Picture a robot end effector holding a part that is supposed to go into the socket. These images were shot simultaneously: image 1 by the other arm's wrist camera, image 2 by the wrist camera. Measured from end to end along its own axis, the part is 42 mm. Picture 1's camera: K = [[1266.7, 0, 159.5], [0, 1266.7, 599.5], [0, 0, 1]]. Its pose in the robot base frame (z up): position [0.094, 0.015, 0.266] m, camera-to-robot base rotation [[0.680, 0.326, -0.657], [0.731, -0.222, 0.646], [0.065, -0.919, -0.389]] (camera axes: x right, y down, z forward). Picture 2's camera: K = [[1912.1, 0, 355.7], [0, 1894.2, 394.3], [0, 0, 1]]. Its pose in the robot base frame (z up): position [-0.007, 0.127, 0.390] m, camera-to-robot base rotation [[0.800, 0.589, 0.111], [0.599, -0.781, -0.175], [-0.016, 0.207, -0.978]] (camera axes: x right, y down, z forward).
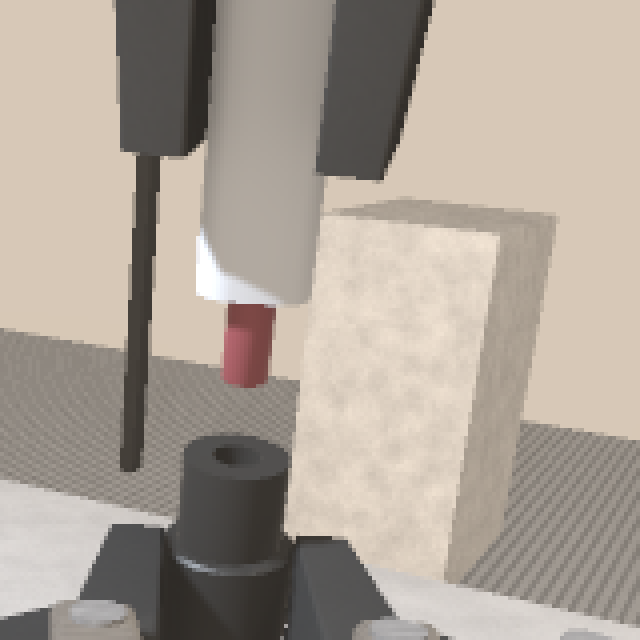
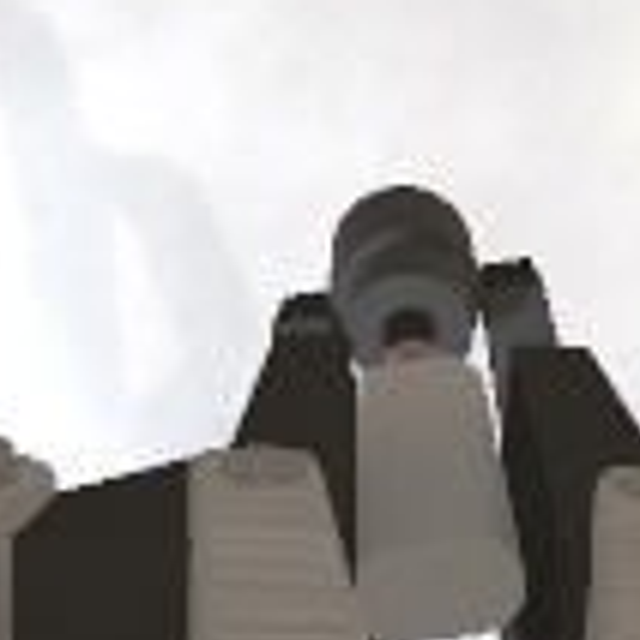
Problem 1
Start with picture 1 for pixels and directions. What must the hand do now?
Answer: It's lined up and straight, so push it straight in.
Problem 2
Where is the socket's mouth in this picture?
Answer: (236, 455)
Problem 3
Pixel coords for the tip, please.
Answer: (244, 378)
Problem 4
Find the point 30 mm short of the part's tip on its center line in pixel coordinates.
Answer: (278, 39)
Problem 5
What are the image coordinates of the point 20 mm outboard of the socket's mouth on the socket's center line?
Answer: (256, 255)
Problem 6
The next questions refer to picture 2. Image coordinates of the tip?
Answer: (413, 365)
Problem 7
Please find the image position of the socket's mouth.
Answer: (410, 333)
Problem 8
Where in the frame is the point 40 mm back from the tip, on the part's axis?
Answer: (435, 579)
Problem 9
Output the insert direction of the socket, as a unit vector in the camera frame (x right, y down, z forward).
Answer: [-0.01, -0.34, 0.94]
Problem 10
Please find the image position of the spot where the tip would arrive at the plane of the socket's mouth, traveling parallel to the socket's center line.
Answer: (410, 333)
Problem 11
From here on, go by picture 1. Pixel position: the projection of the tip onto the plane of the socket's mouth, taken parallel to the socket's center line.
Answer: (236, 455)
